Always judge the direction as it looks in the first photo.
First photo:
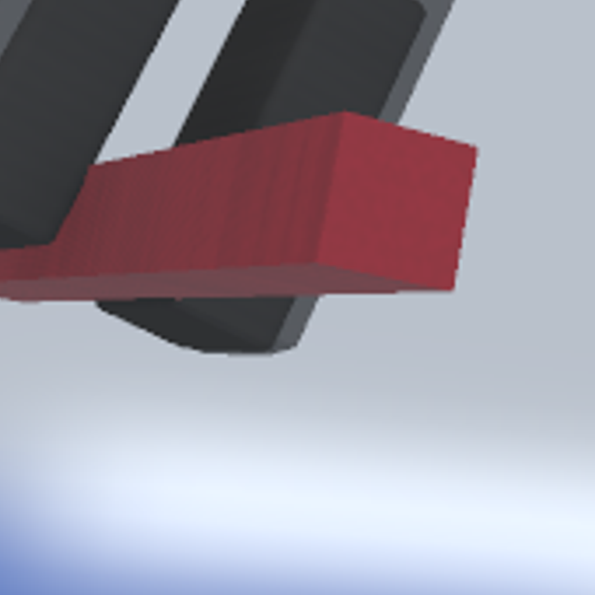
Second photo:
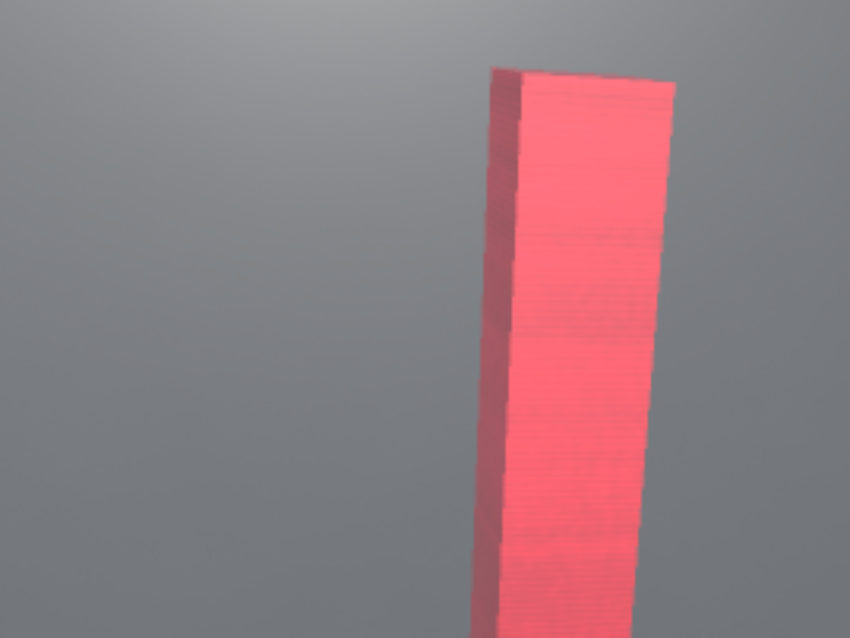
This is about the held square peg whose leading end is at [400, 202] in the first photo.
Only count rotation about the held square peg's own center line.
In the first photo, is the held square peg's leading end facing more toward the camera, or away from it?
Toward
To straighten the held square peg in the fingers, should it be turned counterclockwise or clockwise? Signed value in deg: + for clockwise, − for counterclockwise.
14.8
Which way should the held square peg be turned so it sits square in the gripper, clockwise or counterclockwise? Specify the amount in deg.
Clockwise, 14.8°
